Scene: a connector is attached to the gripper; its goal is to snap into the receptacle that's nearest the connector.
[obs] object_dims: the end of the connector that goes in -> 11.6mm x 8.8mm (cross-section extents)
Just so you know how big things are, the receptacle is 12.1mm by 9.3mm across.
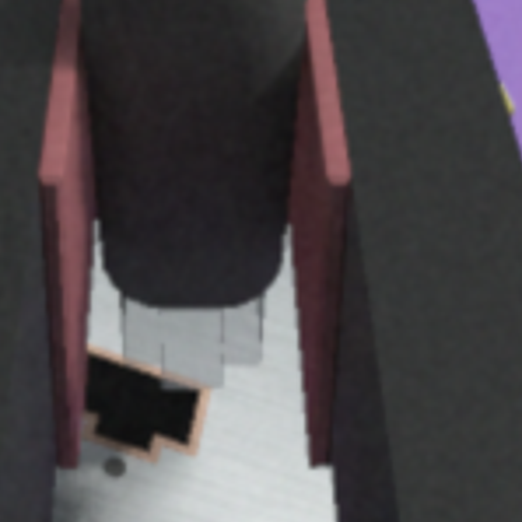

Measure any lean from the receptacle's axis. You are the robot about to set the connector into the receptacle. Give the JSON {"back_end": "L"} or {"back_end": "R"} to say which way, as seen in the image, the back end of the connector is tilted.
{"back_end": "L"}
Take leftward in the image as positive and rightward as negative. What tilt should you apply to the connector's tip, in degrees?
12°
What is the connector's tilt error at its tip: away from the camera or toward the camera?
The tip is off by 17° away from the camera.
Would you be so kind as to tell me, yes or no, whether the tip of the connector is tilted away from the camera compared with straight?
Yes
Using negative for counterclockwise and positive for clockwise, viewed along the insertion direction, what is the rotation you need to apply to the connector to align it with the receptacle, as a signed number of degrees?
+12°
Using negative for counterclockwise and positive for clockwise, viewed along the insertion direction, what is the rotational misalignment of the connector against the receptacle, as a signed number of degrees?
-12°
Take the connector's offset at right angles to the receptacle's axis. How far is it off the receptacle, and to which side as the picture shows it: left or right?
2.2 mm to the right
